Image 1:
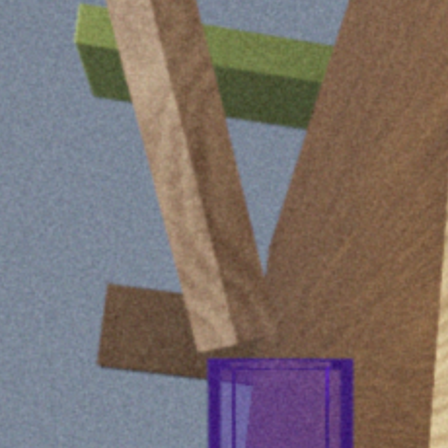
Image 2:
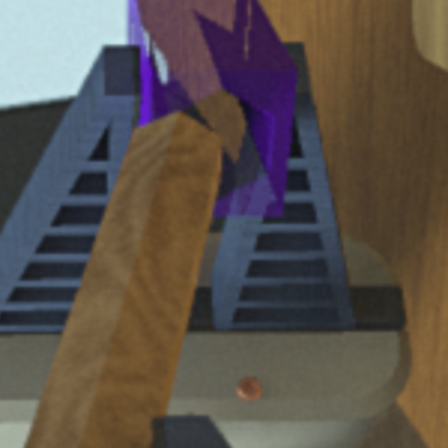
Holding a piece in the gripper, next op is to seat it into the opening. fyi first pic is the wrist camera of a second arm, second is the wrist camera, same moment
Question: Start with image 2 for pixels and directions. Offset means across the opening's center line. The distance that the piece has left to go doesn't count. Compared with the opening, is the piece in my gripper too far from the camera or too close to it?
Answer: It's too close to the camera.
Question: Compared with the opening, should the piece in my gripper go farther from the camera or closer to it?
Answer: It should go farther from the camera.
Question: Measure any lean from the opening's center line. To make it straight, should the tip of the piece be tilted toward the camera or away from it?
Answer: The tip should be tilted 6° away from the camera.
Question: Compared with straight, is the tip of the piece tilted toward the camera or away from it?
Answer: The tip is tilted 6° toward the camera.
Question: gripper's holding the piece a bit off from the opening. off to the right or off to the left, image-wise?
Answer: to the left
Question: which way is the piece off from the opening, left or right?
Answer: left
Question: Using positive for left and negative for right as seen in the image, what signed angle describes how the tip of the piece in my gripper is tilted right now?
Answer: -16°
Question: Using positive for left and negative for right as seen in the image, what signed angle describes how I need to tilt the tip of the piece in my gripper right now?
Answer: 16°
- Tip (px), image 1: (238, 340)
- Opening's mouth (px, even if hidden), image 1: (280, 364)
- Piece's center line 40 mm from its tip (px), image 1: (163, 44)
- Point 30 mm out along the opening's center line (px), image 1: (280, 151)
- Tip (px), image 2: (177, 154)
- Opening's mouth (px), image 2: (219, 146)
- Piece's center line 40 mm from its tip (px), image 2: (113, 377)
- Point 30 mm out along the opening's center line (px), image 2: (256, 258)
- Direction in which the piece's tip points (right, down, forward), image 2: [0.25, -0.65, 0.72]
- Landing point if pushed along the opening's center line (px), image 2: (174, 144)
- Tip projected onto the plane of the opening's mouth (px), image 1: (238, 364)
